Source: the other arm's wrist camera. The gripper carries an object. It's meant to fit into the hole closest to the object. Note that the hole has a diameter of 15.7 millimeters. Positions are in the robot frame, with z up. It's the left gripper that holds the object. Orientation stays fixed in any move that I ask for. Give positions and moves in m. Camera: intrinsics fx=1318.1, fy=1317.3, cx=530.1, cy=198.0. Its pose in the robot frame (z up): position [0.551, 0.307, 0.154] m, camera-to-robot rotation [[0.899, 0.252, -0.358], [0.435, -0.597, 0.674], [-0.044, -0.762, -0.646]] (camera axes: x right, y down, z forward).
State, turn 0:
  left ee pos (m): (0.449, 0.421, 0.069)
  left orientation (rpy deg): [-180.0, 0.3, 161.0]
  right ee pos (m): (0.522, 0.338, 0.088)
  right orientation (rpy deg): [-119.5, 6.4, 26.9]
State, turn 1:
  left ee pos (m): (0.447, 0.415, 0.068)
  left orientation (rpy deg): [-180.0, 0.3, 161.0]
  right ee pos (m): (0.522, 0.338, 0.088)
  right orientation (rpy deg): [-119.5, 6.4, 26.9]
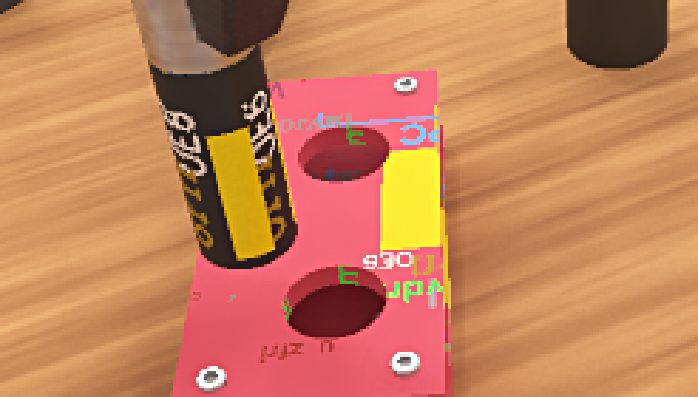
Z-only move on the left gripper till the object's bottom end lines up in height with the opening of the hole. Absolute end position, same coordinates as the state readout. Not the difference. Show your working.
Now at (0.447, 0.415, 0.068)
Move by (0.000, 0.000, -0.012)
x: 0.447 + 0.000 = 0.447
y: 0.415 + 0.000 = 0.415
z: 0.068 - 0.012 = 0.056
Answer: (0.447, 0.415, 0.056)
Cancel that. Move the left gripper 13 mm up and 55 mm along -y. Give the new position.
(0.447, 0.360, 0.081)
